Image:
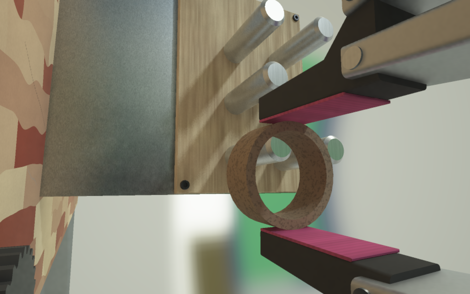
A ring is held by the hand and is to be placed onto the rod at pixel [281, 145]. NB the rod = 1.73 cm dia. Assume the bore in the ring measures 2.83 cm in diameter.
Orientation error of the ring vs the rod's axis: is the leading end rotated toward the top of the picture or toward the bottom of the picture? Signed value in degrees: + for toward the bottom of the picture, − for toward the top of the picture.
-3.9
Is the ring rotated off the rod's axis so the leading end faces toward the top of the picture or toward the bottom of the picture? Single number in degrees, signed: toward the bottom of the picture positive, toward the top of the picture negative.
-3.9
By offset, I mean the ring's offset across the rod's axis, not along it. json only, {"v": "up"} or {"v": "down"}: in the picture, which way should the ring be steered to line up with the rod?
{"v": "up"}
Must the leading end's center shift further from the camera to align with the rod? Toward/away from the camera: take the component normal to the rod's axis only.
yes
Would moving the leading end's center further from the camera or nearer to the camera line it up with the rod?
further
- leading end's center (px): (269, 174)
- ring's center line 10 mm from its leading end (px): (285, 174)
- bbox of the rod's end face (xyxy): [270, 132, 291, 157]
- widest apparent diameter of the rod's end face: 25 px
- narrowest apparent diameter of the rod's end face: 20 px
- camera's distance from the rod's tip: 14.8 cm
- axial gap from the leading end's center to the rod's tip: 32.8 mm
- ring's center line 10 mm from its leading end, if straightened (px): (285, 172)
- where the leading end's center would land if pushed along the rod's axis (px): (229, 179)
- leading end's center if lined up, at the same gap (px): (327, 132)
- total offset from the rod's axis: 35.7 mm
